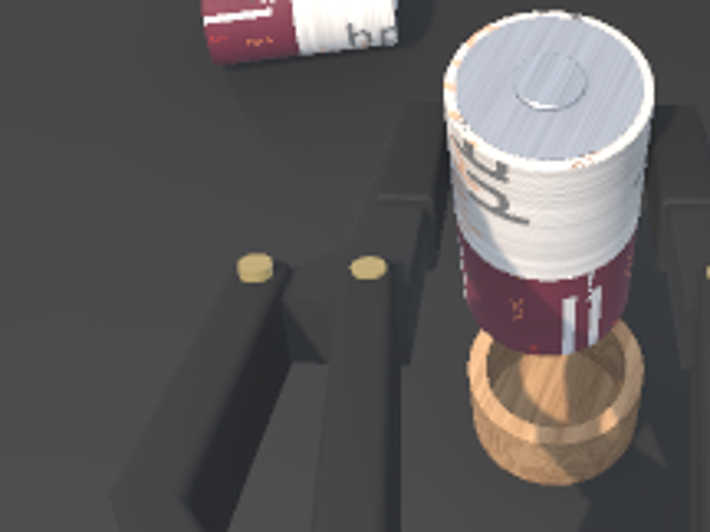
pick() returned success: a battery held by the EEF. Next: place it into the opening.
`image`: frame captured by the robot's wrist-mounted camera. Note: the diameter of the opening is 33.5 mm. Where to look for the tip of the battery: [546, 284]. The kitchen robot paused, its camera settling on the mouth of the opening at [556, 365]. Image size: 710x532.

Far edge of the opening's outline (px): [557, 307]
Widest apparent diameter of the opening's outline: 140 px
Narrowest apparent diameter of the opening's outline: 120 px
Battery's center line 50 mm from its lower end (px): [548, 128]
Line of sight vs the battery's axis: 31 degrees
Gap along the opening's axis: 43.7 mm
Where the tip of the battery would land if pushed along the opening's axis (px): [545, 389]
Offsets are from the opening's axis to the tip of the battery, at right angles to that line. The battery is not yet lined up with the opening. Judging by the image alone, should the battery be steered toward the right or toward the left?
Toward the right
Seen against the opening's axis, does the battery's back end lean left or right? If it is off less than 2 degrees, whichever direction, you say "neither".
neither
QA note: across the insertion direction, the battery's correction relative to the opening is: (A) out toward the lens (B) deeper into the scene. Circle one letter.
B
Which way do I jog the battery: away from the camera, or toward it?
away
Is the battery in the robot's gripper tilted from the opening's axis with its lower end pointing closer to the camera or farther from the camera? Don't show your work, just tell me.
Farther
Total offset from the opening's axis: 6.9 mm
